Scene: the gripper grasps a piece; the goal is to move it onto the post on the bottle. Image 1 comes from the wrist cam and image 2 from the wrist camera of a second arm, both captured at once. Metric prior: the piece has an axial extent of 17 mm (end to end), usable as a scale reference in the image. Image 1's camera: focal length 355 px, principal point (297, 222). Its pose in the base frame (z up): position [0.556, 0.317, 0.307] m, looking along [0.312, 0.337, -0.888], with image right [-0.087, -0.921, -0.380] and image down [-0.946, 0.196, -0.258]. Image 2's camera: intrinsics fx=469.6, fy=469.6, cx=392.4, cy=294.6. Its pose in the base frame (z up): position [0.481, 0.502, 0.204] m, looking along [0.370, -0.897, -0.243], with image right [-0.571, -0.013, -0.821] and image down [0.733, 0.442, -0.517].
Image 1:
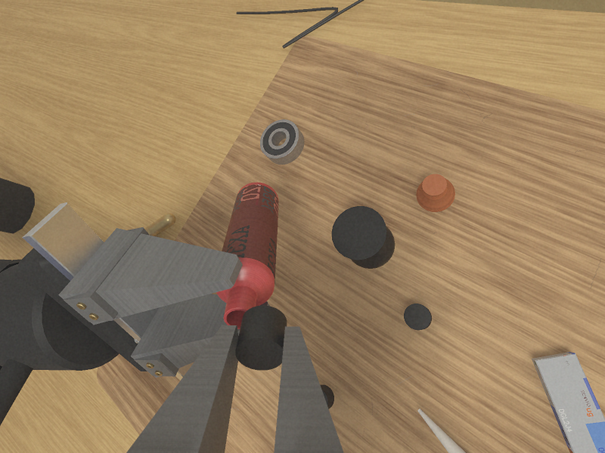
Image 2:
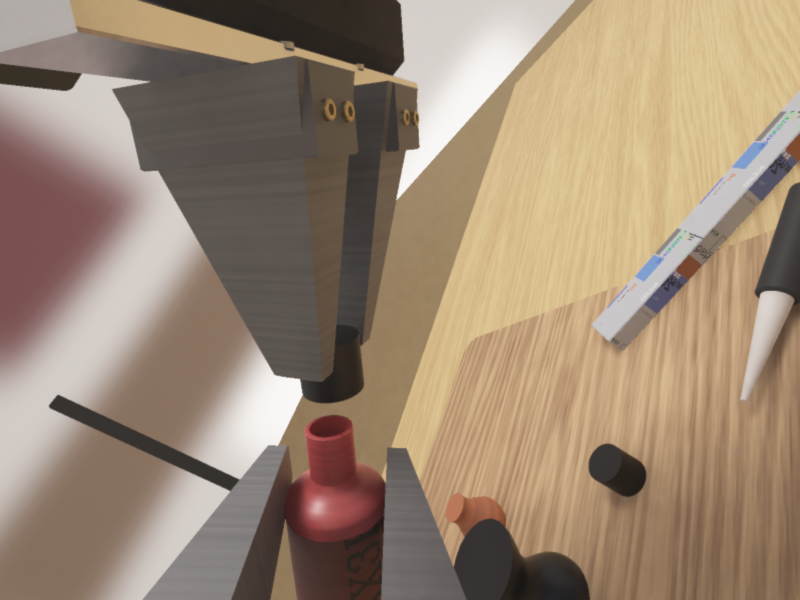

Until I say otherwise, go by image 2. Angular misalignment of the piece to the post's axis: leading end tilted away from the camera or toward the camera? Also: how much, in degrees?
away, 2.1°
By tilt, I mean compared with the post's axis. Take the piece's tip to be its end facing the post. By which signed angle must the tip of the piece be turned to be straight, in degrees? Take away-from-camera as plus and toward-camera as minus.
-2.1°
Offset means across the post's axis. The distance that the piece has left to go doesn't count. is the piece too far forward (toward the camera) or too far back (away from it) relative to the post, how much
too far back, 12 mm
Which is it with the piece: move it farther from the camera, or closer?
Move it closer to the camera, 12 mm.
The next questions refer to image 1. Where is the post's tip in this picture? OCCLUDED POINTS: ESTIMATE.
(238, 319)
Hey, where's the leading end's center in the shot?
(264, 321)
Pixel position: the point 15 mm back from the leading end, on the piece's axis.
(260, 350)
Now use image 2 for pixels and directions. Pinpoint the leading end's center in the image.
(333, 387)
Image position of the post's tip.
(328, 426)
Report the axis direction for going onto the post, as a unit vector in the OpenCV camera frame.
[0.06, 0.97, 0.25]
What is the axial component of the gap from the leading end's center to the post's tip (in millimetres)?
6 mm
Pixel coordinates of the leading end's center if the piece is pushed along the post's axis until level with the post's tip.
(335, 404)
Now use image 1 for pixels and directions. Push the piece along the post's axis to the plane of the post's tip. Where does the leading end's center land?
(265, 311)
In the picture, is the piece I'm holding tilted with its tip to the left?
No
